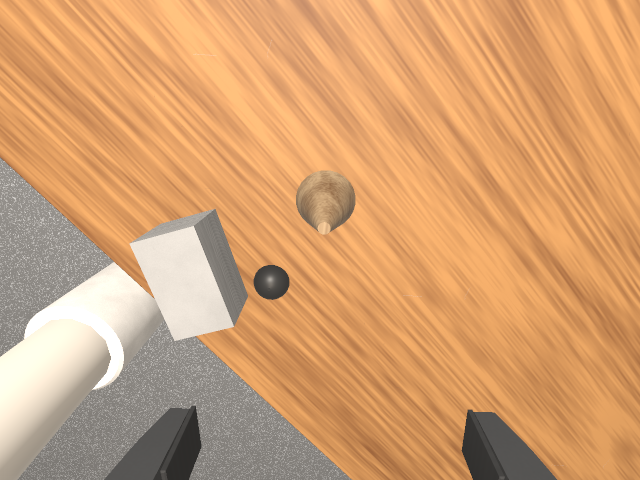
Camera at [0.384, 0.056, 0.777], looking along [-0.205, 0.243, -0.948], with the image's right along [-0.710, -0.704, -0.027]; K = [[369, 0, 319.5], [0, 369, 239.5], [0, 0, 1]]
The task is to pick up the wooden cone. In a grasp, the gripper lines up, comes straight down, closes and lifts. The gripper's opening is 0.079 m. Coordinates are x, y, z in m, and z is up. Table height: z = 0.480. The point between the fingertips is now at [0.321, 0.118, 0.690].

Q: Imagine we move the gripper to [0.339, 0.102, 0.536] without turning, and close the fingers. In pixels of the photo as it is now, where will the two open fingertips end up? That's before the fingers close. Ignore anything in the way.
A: [271, 217] and [388, 217]

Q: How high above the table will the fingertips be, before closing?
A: 0.056 m

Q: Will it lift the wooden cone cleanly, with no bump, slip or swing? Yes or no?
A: Yes

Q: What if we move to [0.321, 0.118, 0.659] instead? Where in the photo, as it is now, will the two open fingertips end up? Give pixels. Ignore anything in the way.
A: [226, 361] and [435, 363]

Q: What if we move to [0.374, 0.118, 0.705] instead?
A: [1, 350] and [341, 352]

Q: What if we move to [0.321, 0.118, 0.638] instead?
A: [239, 331] and [422, 332]
